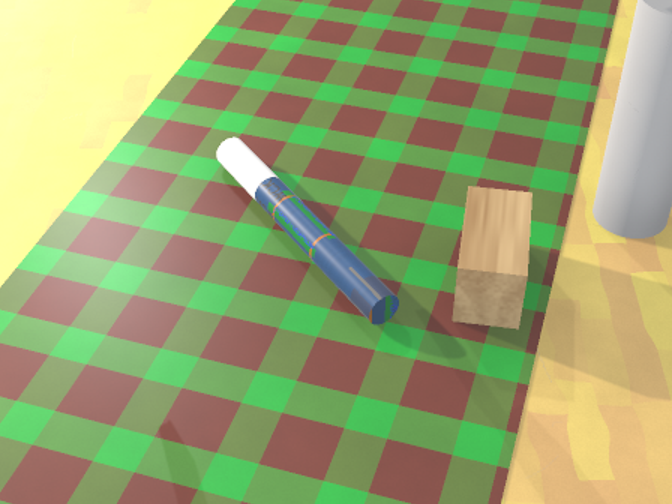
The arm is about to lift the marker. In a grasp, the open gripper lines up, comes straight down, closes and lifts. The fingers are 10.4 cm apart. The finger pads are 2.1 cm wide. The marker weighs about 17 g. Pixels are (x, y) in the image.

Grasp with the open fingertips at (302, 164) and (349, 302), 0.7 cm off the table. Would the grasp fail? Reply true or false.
true
